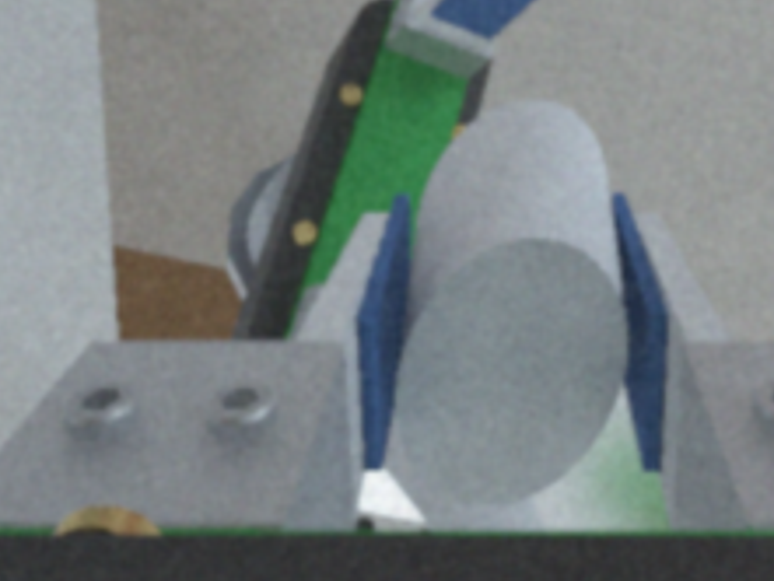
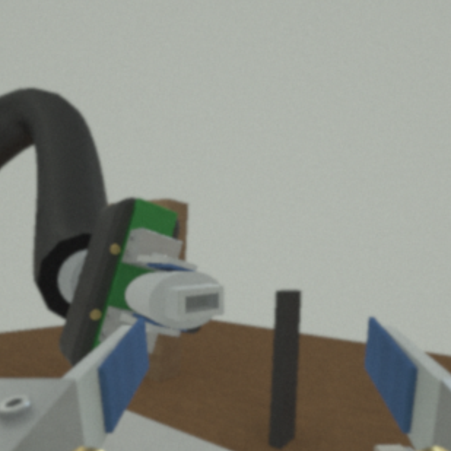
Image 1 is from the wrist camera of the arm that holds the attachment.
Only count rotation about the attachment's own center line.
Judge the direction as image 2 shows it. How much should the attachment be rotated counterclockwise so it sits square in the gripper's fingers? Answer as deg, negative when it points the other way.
-18.4
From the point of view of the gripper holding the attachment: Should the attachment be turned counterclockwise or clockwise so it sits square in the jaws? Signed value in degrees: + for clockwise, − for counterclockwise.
-18.4
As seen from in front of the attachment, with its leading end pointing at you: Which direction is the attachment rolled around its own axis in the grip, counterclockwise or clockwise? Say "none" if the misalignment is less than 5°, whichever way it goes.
Counterclockwise
